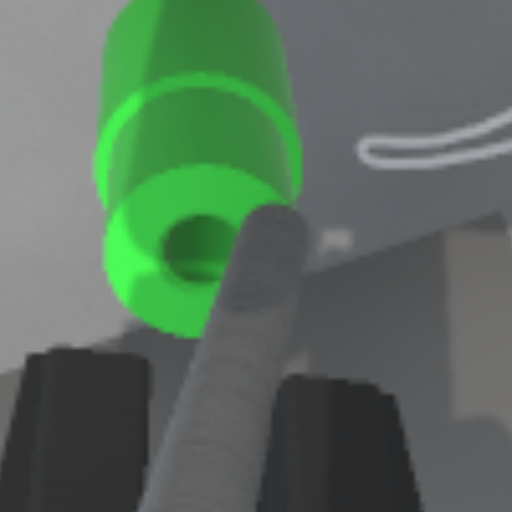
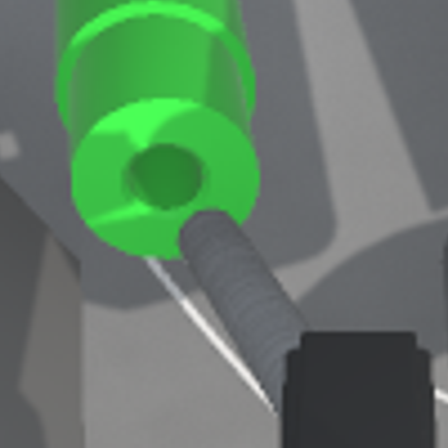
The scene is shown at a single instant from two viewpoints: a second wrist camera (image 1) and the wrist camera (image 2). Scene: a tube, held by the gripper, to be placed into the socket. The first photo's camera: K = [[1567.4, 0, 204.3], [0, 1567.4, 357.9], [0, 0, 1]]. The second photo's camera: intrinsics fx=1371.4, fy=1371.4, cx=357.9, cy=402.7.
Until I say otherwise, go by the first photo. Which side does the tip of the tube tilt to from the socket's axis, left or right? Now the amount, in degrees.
Right, 7°
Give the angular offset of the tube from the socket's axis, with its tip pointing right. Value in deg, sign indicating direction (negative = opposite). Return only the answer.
7
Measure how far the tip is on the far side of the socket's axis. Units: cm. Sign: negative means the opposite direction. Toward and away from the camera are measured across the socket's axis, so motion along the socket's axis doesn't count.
-0.3
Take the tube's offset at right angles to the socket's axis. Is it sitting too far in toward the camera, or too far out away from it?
Too far in toward the camera
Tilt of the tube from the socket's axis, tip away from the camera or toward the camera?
Away
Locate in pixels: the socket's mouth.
(203, 254)
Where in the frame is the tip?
(274, 236)
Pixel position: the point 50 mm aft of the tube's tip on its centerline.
(234, 379)
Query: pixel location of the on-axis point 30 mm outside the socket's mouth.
(209, 385)
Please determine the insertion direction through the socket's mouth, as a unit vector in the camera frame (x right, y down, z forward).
[-0.03, -0.55, 0.84]
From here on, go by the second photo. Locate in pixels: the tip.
(208, 238)
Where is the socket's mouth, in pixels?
(166, 182)
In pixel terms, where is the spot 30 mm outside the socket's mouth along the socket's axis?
(179, 318)
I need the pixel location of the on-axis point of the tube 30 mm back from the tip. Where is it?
(272, 335)
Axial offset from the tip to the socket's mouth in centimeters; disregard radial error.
0.2 cm
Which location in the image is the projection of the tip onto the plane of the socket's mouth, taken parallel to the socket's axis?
(207, 229)
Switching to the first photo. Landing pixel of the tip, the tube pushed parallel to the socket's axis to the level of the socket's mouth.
(273, 228)
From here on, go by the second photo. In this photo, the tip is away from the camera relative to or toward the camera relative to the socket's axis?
Away
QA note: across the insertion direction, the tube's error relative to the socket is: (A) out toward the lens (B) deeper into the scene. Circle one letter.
B
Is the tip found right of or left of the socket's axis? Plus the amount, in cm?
Right, 0.5 cm
